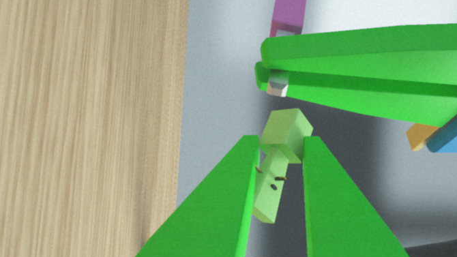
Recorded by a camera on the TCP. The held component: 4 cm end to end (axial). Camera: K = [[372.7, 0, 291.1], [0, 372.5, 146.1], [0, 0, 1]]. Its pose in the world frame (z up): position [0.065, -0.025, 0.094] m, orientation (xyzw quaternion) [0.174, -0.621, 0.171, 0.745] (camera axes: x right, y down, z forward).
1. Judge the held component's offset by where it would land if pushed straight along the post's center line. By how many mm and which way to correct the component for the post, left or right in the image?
7.9 mm left

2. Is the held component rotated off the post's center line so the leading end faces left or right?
Right

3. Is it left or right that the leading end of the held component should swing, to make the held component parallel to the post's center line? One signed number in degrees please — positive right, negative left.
-11

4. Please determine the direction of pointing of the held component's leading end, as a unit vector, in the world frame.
[0.02, -0.94, 0.33]

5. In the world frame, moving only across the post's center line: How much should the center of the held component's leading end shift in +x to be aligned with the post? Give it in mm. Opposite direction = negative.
-7.6

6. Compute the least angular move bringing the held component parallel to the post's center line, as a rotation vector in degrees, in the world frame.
[11, 0, -1]

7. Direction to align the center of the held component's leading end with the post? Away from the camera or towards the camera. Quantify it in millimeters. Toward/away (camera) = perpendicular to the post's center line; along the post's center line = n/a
Away, 7.0 mm

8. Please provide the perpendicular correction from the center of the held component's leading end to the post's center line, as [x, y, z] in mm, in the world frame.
[-7.6, -1.0, -7.3]

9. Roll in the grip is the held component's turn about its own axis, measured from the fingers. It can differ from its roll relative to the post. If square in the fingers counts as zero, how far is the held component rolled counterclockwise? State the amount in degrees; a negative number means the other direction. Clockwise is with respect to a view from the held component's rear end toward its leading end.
31

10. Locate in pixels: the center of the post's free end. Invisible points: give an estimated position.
[276, 92]

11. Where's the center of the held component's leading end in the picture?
[292, 119]

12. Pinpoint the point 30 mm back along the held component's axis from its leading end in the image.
[267, 187]

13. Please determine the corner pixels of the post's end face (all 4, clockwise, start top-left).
[271, 87], [282, 89], [281, 96], [270, 94]

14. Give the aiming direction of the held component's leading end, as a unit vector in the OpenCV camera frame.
[0.29, -0.82, 0.49]

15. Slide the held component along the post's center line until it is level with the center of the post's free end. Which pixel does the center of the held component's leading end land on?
[296, 84]

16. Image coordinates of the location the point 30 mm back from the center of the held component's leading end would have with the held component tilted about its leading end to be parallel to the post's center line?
[283, 191]

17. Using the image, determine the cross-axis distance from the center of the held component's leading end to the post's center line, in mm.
10.6 mm
